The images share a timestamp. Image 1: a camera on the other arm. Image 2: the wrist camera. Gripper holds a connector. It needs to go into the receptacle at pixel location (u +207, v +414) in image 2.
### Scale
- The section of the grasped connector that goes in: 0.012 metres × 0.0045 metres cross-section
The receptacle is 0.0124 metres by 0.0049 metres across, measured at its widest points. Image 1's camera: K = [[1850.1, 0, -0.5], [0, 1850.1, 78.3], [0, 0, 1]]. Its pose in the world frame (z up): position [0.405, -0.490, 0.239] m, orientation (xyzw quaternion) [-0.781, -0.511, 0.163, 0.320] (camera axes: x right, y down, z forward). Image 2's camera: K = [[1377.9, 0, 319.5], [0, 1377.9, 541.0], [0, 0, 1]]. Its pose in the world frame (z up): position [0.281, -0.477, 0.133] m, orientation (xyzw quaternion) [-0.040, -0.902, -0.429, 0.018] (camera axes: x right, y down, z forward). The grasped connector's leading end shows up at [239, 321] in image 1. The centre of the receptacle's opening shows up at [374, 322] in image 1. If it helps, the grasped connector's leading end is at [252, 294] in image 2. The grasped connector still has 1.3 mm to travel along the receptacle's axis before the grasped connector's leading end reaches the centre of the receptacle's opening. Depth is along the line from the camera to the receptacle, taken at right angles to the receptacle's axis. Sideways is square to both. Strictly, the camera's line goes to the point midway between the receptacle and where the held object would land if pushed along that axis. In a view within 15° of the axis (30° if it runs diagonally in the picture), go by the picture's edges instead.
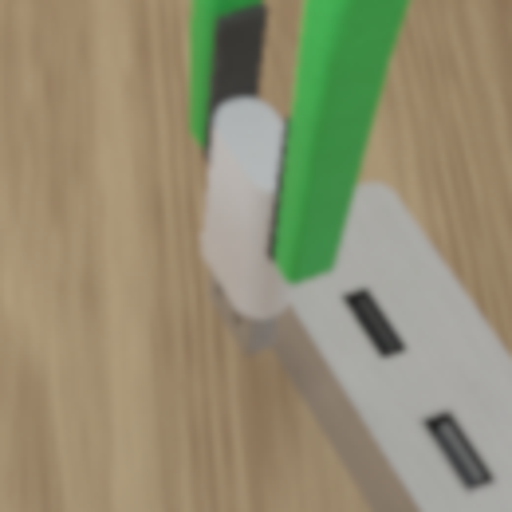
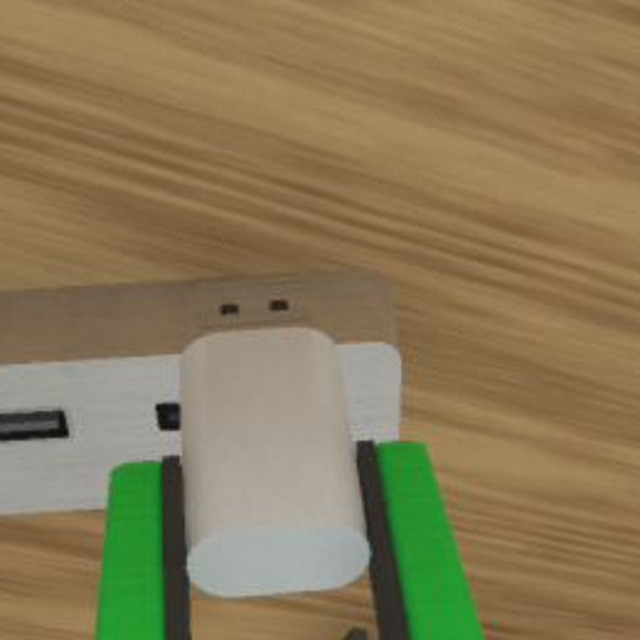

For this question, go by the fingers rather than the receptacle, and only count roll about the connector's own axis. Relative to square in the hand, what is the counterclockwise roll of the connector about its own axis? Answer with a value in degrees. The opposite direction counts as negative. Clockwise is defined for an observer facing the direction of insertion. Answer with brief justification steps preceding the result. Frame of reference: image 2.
Across its leading end, its midline runs from [198, 298] to [306, 290]
Square in the fingers, that would run from [198, 298] to [306, 290]
So it's rolled about 0°
Answer: 0
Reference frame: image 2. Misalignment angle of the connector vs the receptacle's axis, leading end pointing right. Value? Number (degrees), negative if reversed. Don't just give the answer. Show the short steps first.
Leading end at [252, 294]
30 mm back along its center line: [270, 476]
If it were straight, that would be at [263, 498]
The difference has a component of 7.3 px right
At about 10.4 px/mm, that's 7.3 / 10.4 = 0.7 mm
Its tail end leans asin(0.7 / 30) = 1° that way, so its leading end points left
Answer: -1
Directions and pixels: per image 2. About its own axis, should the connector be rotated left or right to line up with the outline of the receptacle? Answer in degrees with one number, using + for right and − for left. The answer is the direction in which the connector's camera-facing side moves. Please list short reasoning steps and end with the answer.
Across its leading end, its midline runs from [198, 298] to [306, 290]
Matched to the receptacle, that would run from [198, 298] to [306, 289]
So it's rolled about 0°
Answer: 0
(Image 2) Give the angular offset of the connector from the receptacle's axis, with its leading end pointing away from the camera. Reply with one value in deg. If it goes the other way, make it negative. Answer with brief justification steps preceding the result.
Leading end at [252, 294]
30 mm back along its center line: [270, 476]
If it were straight, that would be at [263, 498]
The difference has a component of 20.6 px closer to the camera
At about 6.91 px/mm, that's 20.6 / 6.91 = 3.0 mm
Its tail end leans asin(3.0 / 30) = 6° that way, so its leading end points farther from the camera
Answer: 6
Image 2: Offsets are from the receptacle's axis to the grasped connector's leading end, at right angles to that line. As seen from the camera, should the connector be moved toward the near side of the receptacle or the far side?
far
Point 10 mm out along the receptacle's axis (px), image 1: [389, 283]
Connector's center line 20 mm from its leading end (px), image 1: [249, 241]
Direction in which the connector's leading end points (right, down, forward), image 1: [0.03, 0.66, 0.75]
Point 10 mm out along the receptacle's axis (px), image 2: [208, 475]
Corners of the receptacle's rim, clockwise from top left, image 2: [154, 403], [256, 397], [259, 425], [159, 431]
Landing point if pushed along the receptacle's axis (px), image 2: [251, 286]
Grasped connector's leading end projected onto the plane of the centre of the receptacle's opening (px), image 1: [238, 326]
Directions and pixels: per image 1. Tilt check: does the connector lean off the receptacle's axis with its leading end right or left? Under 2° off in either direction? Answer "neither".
Right
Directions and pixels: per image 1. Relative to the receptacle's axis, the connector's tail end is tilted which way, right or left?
Left
